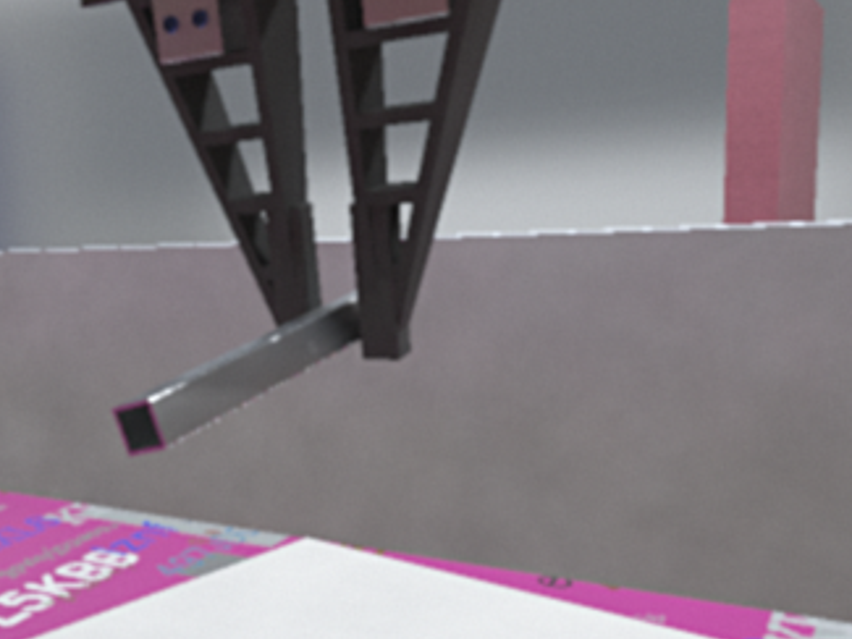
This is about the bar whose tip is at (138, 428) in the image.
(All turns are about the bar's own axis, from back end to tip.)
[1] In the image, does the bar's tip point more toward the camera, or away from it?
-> toward

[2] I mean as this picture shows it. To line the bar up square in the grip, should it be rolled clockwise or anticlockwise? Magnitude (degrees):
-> 16° clockwise

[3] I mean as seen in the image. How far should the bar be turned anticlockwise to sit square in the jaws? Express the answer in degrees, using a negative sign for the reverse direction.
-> -16

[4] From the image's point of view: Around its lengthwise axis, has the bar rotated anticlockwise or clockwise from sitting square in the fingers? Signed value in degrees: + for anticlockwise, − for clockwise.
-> +16

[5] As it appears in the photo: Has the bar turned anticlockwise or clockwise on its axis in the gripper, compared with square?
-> anticlockwise
